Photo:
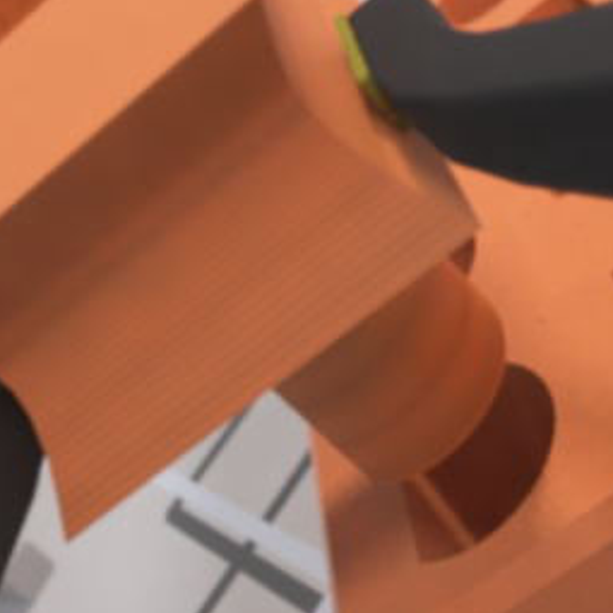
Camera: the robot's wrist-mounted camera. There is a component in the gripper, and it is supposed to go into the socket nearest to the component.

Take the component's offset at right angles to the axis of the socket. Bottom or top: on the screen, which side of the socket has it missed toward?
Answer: top
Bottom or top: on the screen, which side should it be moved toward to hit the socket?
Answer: bottom
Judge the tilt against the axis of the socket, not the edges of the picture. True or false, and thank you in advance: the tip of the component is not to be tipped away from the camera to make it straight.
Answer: True
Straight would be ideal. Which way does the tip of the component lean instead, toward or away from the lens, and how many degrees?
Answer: Away from the lens, 3.0°
